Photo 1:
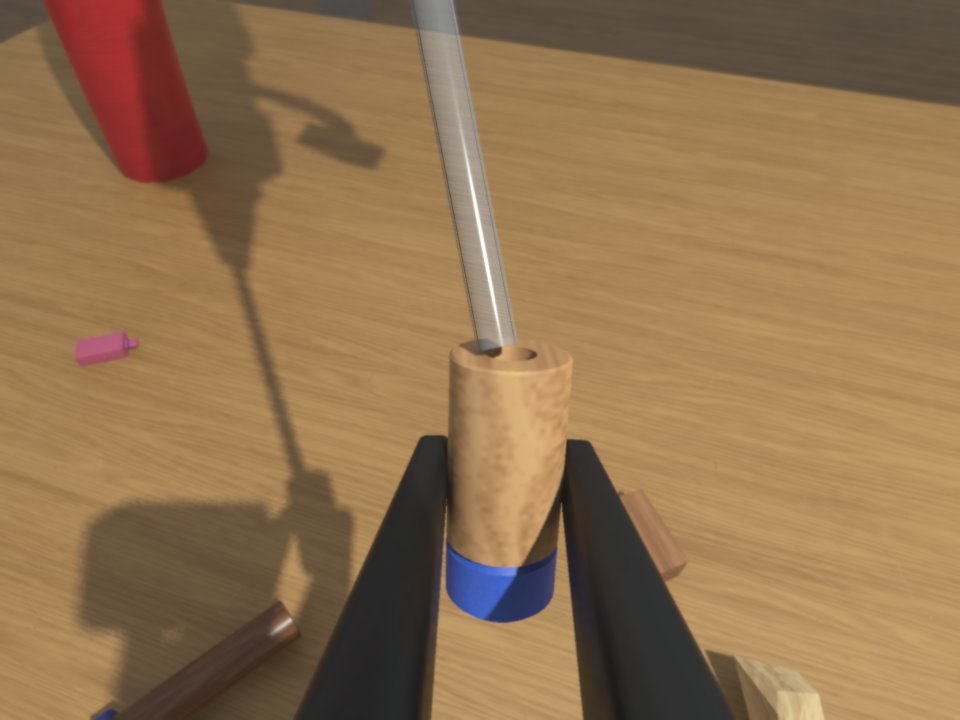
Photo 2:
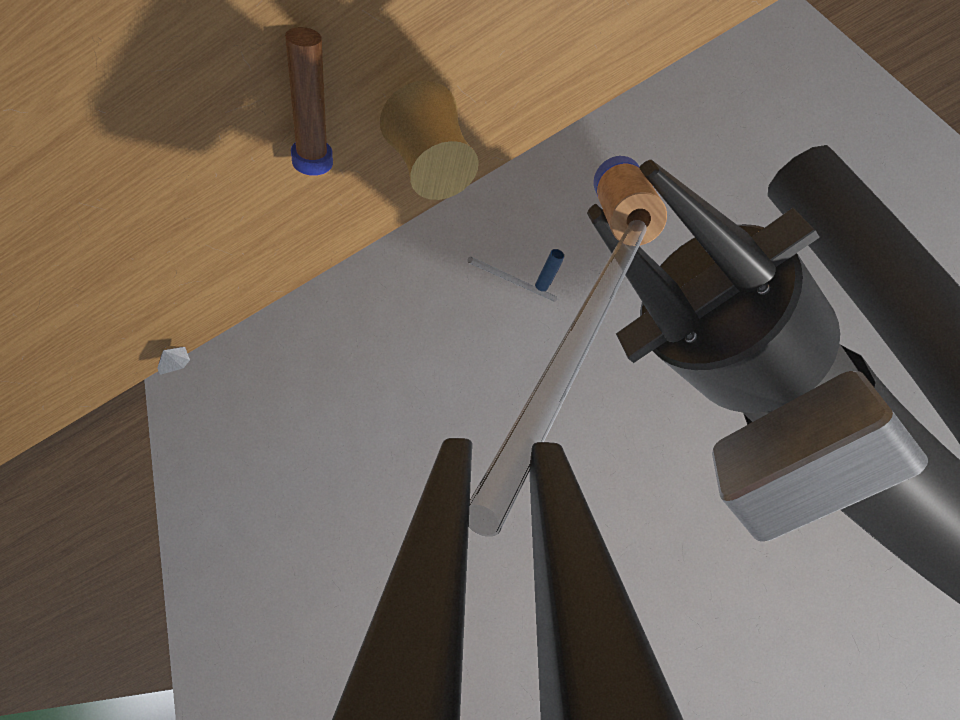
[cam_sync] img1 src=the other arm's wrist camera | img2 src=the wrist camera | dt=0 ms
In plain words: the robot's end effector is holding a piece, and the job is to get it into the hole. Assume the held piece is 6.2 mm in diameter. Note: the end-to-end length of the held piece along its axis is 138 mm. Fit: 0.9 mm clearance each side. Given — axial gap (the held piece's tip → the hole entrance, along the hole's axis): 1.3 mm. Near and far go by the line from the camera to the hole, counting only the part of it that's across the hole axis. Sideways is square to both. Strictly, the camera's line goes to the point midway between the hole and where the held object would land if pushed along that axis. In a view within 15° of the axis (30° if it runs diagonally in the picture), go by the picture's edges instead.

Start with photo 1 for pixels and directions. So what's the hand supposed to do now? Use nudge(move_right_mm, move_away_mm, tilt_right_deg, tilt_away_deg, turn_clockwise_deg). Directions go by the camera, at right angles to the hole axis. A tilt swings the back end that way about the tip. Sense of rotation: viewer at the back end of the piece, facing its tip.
nudge(2.0, 1.6, 13, -16, 0)
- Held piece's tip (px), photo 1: [497, 347]
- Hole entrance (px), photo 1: [510, 353]
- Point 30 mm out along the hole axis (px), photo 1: [521, 141]
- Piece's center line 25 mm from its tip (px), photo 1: [465, 180]
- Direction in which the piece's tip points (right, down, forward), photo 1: [0.19, 0.98, 0.01]
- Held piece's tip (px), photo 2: [636, 229]
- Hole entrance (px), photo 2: [638, 220]
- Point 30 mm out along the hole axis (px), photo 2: [659, 259]
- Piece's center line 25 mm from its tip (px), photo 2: [623, 255]
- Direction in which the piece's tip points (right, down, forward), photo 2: [0.37, -0.48, 0.79]
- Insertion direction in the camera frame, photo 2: [0.02, -0.57, 0.82]
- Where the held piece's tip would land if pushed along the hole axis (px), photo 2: [636, 227]
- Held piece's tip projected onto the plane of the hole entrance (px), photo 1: [497, 355]
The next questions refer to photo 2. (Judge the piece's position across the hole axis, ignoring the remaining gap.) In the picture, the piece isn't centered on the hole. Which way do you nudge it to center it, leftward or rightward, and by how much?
Rightward, 1.8 mm
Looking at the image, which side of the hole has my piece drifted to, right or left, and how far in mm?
Left, 1.8 mm
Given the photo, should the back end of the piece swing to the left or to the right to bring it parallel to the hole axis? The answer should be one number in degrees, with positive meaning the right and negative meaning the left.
16
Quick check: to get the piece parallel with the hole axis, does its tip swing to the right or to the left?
Left
